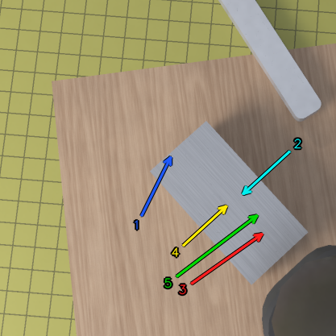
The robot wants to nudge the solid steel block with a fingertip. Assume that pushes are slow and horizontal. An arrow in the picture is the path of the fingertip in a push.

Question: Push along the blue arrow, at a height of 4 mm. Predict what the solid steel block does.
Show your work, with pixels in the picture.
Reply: The push goes from [141, 215] to [170, 157].
In the picture, it goes mostly up.
The center of mass is at [229, 202].
The push's line passes left of the center of mass.
Pushing up, left of the center of mass, turns it clockwise.
Answer: It slides, and turns clockwise by about 25° (seen from above).
